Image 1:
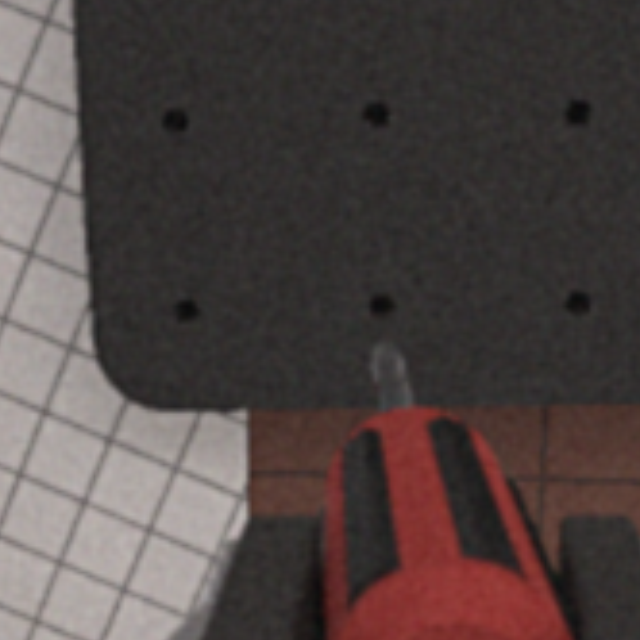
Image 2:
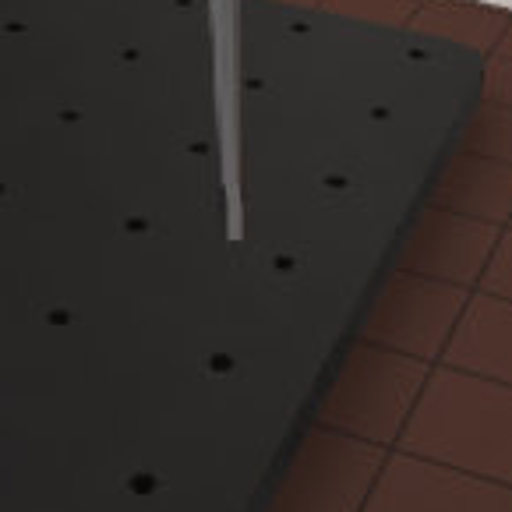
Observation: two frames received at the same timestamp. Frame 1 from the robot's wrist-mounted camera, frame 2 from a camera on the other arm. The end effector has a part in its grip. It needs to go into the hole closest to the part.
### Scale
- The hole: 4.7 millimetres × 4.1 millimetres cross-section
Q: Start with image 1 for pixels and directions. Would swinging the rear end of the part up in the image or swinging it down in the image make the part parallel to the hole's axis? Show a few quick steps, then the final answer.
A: Tip at [385, 355]
50 mm back along its center line: [400, 425]
If it were straight, that would be at [378, 456]
The difference has a component of 30.4 px up in the image
At about 8.01 px/mm, that's 30.4 / 8.01 = 3.8 mm
Its rear end leans asin(3.8 / 50) = 4° that way, so its tip points down in the image
Answer: down
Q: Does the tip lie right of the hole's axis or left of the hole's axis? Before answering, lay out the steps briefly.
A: Tip at [385, 355], hole at [381, 307]
Gap along the axis ≈ 26.4 mm
Pushed straight in, it lands at [388, 315]
Its miss has a component of 7.3 px right
Scale that way ≈ 6.2 px/mm
Offset = 7.3 / 6.2 = 1.2 mm
Answer: right
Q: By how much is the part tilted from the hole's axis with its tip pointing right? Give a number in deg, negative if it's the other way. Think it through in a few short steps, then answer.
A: Tip at [385, 355]
50 mm back along its center line: [400, 425]
If it were straight, that would be at [378, 456]
The difference has a component of 22.3 px right
At about 8.39 px/mm, that's 22.3 / 8.39 = 2.7 mm
Its rear end leans asin(2.7 / 50) = 3° that way, so its tip points left
Answer: -3
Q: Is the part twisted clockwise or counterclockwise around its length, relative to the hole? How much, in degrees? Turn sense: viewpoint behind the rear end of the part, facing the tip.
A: Hard to tell from this view: somewhere between 27° clockwise and 8° counterclockwise. A closer look or another angle would help.
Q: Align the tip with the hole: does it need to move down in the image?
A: no
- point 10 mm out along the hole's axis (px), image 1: [380, 320]
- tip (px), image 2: [233, 235]
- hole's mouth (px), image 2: [220, 362]
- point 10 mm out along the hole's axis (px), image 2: [221, 317]
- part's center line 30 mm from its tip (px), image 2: [227, 57]
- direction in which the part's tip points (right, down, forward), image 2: [-0.02, 0.79, 0.62]
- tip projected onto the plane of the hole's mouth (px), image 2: [231, 360]
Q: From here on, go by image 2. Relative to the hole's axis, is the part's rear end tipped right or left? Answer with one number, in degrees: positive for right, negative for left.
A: -3
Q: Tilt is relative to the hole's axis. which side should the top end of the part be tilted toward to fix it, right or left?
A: right
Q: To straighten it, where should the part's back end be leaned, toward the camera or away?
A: It should be leaned toward the camera.
